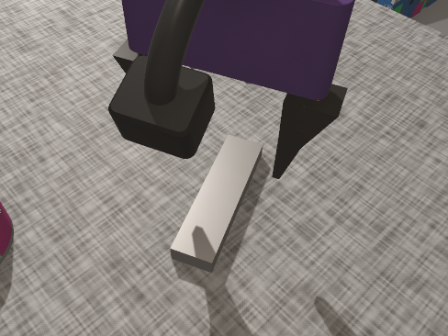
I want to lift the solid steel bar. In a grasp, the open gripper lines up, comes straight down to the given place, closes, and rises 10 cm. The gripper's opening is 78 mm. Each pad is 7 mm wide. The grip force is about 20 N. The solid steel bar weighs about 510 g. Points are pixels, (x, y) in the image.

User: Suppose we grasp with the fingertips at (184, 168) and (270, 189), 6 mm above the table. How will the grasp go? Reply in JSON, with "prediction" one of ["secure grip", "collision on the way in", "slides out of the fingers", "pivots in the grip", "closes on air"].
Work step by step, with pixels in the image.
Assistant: Way in: clear.
The fingers overlap it by 10 mm from their tips.
Width at the pads: 33 mm
Once gripped, the pads press on it head-on.
Weight: about 510 g
Center of mass: (220, 196), 22 mm horizontally from the middle of where it's gripped
The pads can hold that.
Answer: {"prediction": "secure grip"}
